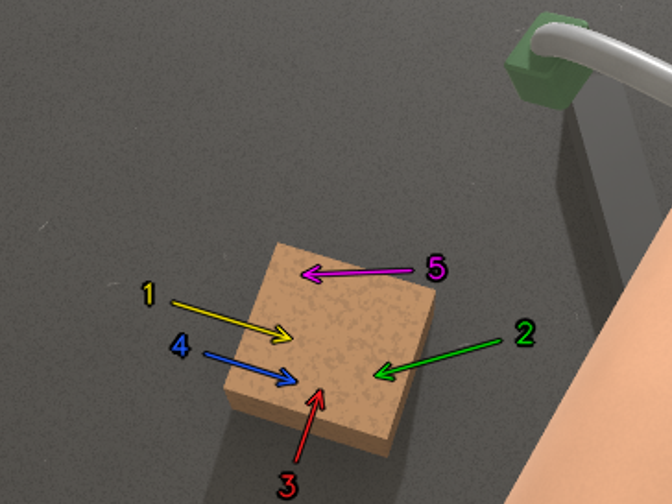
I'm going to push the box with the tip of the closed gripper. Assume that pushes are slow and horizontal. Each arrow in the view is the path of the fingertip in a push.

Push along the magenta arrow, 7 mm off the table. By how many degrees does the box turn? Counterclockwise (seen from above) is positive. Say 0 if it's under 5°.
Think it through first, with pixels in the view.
The push goes from (411, 270) to (304, 274).
In the view, it goes mostly left.
The center of mass is at (332, 350). Projected to the push's height, it's at (333, 357).
The push's line passes above the center of mass.
Pushing left, above the center of mass, turns it counterclockwise.
Answer: 14
